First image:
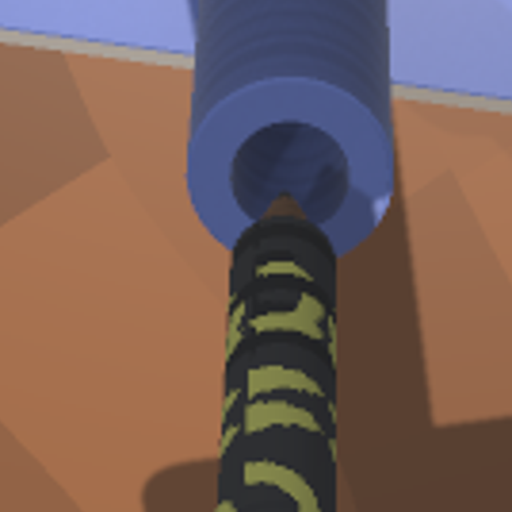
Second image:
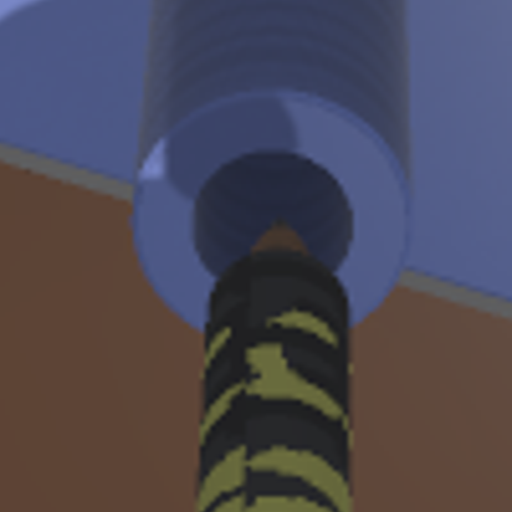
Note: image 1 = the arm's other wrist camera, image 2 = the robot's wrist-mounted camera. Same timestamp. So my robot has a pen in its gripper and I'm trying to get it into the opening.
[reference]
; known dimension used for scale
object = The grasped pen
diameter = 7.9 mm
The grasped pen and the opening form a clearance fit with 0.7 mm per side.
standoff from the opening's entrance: 1.1 mm
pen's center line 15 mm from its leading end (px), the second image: (277, 358)
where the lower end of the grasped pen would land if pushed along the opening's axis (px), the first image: (285, 186)
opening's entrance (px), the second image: (272, 226)
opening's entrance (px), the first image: (290, 177)
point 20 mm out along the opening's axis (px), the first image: (287, 315)
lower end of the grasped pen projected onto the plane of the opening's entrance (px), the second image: (280, 214)
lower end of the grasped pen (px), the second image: (280, 224)
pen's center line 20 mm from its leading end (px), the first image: (281, 334)
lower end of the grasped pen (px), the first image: (285, 194)
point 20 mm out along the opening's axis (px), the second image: (266, 407)
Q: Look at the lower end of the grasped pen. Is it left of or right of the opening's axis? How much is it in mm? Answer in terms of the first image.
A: 0.4 mm left
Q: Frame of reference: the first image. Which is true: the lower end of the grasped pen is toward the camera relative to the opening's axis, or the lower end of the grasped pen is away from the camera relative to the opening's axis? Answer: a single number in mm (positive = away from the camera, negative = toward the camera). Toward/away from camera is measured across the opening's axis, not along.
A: 0.8
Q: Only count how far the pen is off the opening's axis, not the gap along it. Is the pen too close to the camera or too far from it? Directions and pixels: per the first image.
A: Too far
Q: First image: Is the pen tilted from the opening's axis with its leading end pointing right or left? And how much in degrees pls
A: 0°
